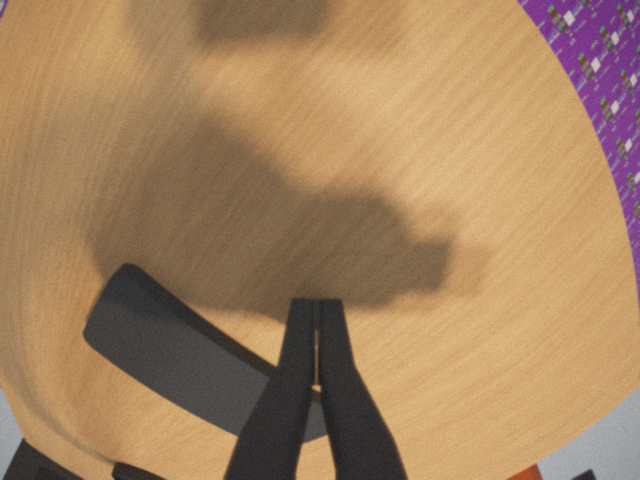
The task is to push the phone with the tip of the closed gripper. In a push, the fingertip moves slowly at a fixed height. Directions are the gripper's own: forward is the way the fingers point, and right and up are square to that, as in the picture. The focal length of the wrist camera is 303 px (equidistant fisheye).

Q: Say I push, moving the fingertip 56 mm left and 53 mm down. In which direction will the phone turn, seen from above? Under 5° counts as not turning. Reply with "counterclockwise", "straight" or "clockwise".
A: straight

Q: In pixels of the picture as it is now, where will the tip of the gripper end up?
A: (205, 391)

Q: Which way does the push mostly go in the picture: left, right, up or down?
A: left

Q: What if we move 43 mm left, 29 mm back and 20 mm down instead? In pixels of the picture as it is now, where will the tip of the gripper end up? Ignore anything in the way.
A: (197, 407)

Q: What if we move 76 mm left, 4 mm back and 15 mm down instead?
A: (141, 341)
